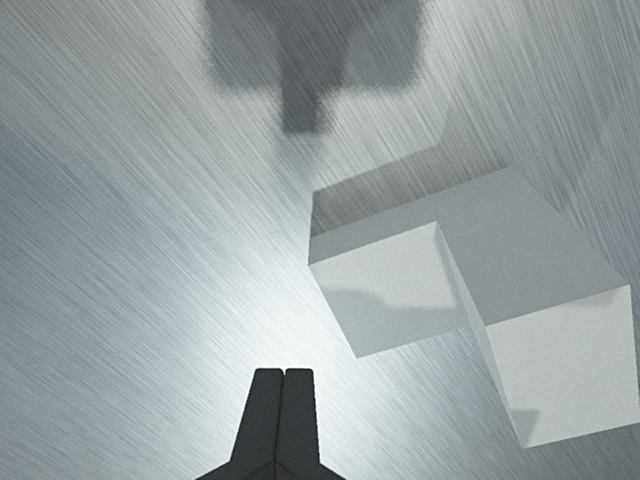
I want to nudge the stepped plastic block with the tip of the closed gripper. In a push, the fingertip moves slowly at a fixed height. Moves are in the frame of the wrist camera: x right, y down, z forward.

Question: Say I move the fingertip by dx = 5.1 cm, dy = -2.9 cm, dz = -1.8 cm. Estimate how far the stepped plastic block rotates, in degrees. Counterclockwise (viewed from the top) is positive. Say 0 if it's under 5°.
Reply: -24

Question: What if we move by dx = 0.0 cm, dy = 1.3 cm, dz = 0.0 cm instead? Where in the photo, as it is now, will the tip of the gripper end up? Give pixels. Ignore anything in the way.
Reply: (285, 435)
